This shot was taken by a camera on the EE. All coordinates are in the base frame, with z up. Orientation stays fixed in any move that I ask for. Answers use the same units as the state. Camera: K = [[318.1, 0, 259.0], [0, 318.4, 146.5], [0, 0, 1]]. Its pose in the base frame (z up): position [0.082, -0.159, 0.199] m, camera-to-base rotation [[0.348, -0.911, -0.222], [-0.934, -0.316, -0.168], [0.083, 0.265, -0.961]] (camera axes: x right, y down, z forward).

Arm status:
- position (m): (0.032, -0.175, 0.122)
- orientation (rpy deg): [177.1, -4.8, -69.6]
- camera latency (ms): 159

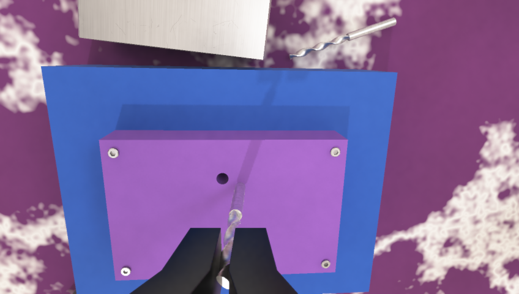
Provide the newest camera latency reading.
159 ms
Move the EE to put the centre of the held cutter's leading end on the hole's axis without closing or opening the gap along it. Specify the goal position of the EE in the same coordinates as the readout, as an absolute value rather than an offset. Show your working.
Now at (0.032, -0.175, 0.122)
Move by (0.000, 0.008, 0.000)
x: 0.032 + 0.000 = 0.032
y: -0.175 + 0.008 = -0.167
z: 0.122 + 0.000 = 0.122
So: (0.032, -0.167, 0.122)
